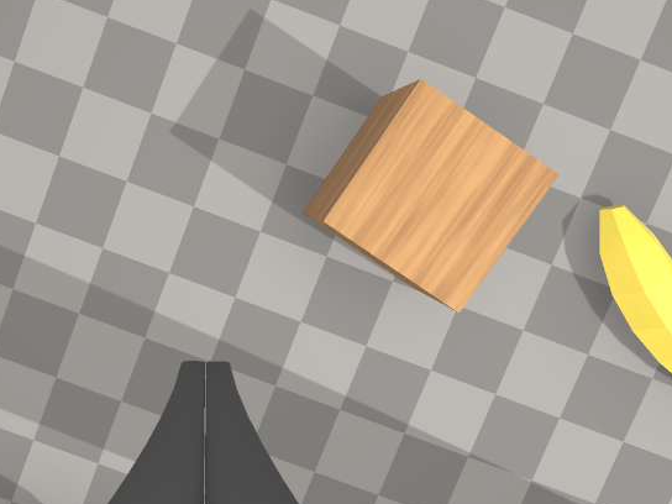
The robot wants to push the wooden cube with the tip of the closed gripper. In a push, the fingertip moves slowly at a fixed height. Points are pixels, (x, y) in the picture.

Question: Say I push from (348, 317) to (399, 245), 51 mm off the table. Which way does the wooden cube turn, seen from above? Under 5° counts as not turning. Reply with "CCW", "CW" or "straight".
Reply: straight
